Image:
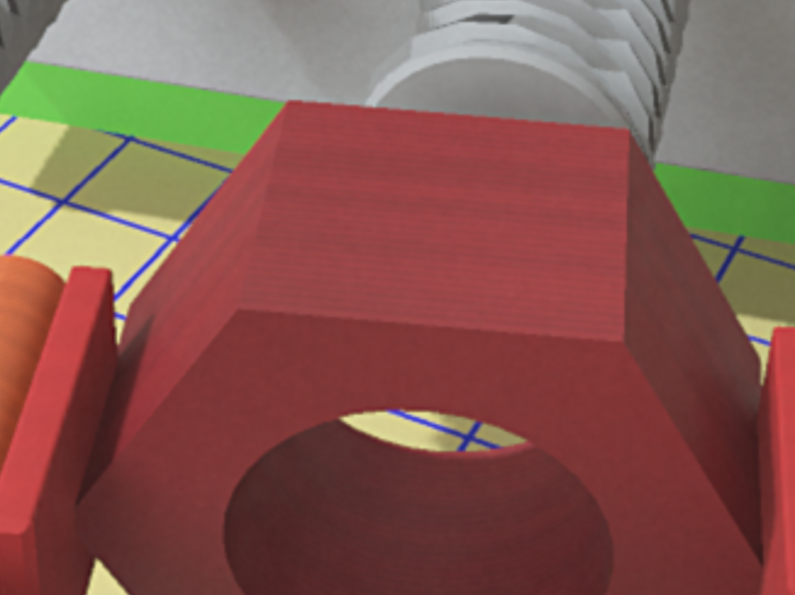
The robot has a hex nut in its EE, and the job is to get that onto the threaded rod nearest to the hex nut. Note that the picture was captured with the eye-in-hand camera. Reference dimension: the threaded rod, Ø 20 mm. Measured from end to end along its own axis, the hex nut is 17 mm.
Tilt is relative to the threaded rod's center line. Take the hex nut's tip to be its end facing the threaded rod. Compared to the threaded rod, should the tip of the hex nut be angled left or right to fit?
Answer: Right.

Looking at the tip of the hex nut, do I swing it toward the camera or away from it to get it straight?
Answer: Away

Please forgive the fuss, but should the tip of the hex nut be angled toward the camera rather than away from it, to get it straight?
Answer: No

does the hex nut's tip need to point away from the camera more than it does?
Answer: yes
